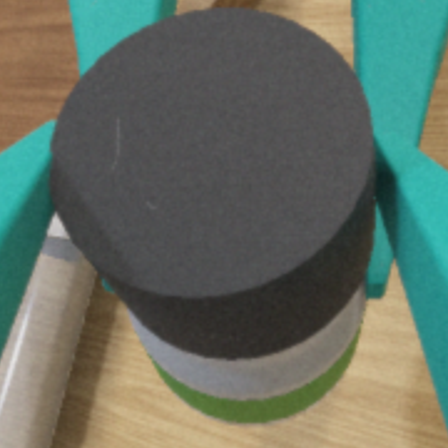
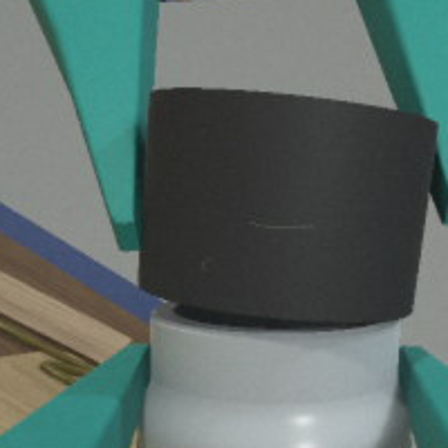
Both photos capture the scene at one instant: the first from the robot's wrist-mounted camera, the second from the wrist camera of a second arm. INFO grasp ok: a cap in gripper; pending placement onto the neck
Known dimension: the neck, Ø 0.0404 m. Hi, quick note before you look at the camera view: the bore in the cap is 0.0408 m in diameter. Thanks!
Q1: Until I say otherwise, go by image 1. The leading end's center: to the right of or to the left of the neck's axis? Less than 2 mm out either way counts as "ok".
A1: ok

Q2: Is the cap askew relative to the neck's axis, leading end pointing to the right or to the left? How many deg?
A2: Right, 5°

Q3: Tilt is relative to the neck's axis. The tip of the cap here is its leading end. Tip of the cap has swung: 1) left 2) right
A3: 2

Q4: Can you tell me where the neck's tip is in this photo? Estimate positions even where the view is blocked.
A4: [240, 228]

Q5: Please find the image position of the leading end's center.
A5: [239, 223]

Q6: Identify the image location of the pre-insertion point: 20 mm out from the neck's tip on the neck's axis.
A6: [232, 172]

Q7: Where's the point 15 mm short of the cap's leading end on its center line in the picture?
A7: [224, 183]

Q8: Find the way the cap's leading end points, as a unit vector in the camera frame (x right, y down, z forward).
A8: [0.14, 0.53, 0.84]

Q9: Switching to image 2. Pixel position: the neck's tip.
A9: [275, 308]

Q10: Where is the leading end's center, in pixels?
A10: [276, 295]

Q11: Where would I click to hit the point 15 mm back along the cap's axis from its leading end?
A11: [285, 202]

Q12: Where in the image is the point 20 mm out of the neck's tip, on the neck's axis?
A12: [276, 183]

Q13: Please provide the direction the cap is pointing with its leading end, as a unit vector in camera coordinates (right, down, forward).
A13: [-0.10, 0.97, 0.20]

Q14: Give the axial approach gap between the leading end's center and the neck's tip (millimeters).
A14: 2 mm

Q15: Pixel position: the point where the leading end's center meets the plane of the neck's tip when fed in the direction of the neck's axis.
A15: [275, 308]

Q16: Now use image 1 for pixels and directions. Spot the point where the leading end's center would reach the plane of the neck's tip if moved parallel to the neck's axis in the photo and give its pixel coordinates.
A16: [239, 229]
